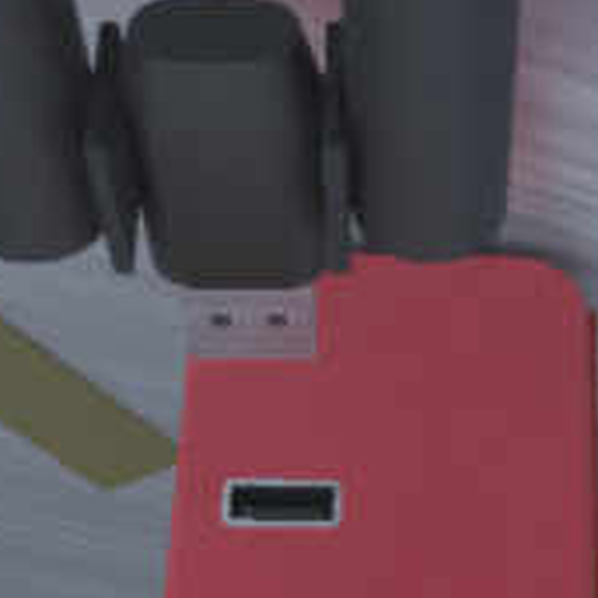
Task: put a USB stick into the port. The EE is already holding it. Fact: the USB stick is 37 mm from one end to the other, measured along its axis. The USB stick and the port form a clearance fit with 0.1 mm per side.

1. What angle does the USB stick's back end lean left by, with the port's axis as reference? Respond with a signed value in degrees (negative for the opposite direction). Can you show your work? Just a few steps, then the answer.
Tip at (255, 341)
30 mm back along its center line: (222, 97)
If it were straight, that would be at (220, 107)
The difference has a component of 3.6 px right
At about 12.43 px/mm, that's 3.6 / 12.43 = 0.3 mm
Its back end leans asin(0.3 / 30) = 1° that way, so its tip points left
=> -1
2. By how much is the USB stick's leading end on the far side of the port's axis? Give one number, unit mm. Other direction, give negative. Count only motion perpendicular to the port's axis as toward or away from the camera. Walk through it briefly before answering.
Tip at (255, 341), port at (281, 503)
Gap along the axis ≈ 32.5 mm
Pushed straight in, it lands at (281, 517)
Its miss has a component of 14.1 px towards the camera
Scale that way ≈ 7.37 px/mm
Offset = 14.1 / 7.37 = 1.9 mm
=> -1.9
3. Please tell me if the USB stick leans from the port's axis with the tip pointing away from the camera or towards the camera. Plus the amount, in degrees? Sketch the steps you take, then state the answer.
If it were straight, the USB stick would be seen about 38° from end-on
It's seen about 40° from end-on
Its back end leans 40 - 38 = 2° away from the camera, so its tip points towards the camera
=> 2° towards
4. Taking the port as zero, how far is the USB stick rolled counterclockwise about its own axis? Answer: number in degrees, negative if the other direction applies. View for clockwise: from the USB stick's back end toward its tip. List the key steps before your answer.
Across its tip, its midline runs from (193, 341) to (316, 342)
Matched to the port, that would run from (193, 340) to (316, 343)
So it's rolled about 1° counterclockwise
=> 1
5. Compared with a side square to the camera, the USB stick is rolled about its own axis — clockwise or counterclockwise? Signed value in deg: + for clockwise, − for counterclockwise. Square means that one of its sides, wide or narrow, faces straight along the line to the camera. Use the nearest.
9
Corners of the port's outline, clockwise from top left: (230, 484), (335, 486), (333, 521), (227, 519)
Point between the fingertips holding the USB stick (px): (236, 214)
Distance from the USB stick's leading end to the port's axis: 1.9 mm
